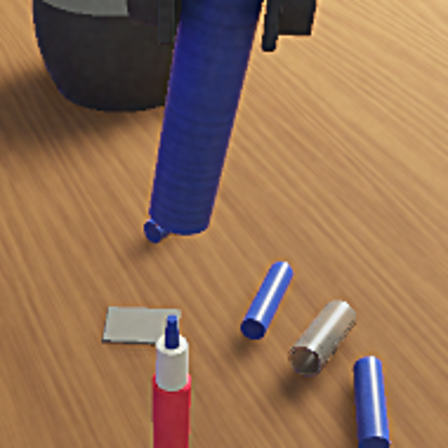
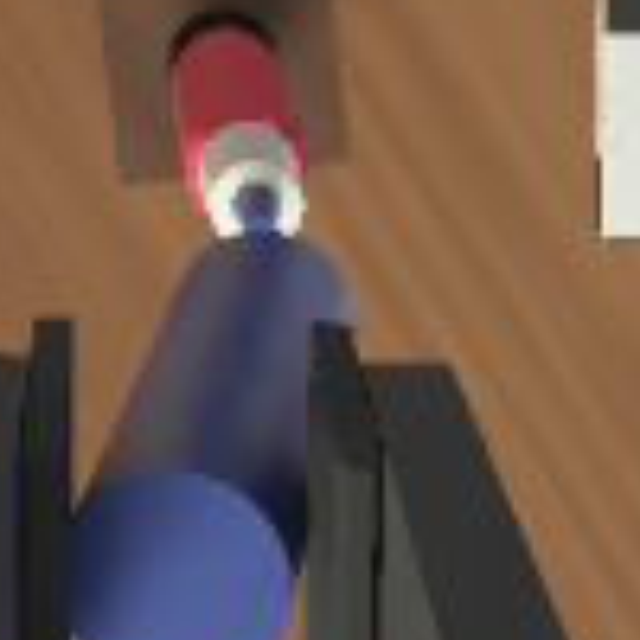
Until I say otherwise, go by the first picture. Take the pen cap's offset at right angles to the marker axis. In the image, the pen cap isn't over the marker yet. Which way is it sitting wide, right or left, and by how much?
Right, 1 mm
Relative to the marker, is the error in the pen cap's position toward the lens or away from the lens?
Toward the lens
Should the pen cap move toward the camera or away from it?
away
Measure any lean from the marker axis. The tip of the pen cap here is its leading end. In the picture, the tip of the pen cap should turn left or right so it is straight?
right
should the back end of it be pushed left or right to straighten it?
left
